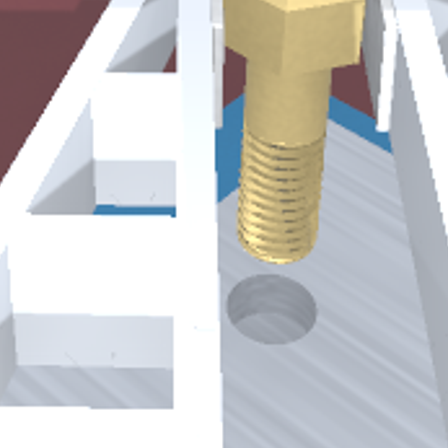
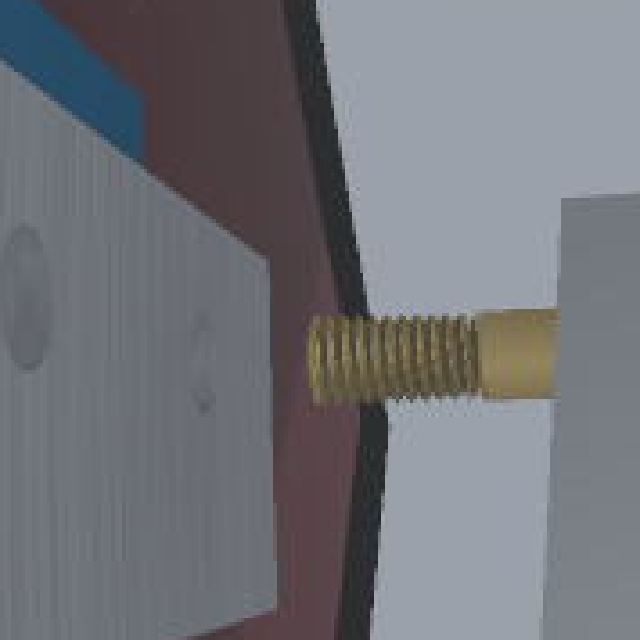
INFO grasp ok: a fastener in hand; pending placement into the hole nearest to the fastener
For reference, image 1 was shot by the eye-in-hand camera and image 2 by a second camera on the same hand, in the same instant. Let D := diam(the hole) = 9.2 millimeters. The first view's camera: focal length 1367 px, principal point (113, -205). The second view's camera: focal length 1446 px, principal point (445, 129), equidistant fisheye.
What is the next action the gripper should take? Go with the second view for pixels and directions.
It's lined up and straight, so push it straight in.
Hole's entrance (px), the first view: (271, 308)
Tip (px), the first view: (276, 236)
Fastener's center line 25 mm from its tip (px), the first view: (292, 29)
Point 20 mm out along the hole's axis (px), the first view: (278, 156)
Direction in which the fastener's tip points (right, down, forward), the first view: [0.00, 0.89, 0.45]
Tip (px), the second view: (315, 361)
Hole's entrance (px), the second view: (203, 362)
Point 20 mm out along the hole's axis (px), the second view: (428, 353)
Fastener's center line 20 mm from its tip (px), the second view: (545, 353)
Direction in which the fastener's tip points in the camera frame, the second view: [-1.00, 0.05, 0.08]
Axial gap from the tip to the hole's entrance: 10.1 mm
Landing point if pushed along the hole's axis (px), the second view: (202, 365)
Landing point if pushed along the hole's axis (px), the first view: (272, 310)
